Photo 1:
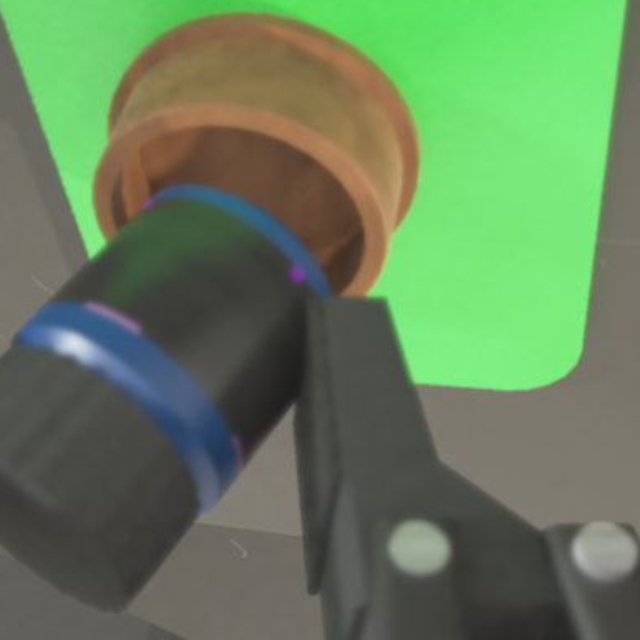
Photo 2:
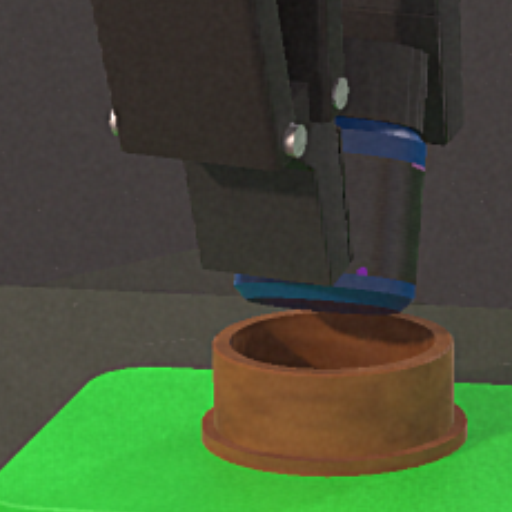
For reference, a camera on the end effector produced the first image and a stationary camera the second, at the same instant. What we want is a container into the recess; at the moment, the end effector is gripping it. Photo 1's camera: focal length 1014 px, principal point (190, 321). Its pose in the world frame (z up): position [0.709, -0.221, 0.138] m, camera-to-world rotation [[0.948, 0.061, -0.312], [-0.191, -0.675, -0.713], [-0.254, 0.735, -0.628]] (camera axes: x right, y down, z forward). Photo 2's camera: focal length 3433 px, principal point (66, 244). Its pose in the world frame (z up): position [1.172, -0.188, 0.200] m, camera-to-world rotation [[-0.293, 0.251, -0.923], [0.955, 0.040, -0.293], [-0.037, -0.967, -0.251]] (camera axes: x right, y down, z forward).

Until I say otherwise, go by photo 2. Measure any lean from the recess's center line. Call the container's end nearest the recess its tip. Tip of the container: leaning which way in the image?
Left

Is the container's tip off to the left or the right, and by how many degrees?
The left, 6°

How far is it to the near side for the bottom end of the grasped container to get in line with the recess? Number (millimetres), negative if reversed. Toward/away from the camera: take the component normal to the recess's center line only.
-2.3

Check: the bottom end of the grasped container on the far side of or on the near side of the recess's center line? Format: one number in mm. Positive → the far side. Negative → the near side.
-2.3

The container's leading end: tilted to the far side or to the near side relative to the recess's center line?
Near side

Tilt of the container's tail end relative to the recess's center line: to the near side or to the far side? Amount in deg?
20° to the far side
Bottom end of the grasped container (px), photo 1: (245, 271)
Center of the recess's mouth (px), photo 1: (235, 230)
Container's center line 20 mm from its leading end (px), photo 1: (143, 387)
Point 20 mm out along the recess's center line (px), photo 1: (194, 354)
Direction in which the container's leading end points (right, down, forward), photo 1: [0.58, -0.65, 0.49]
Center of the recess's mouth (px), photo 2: (332, 339)
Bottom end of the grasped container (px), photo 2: (322, 306)
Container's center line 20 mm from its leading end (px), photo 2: (333, 177)
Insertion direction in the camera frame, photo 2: [0.04, 0.97, 0.25]
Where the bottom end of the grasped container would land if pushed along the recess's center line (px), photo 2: (323, 343)
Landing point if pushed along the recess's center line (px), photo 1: (256, 236)
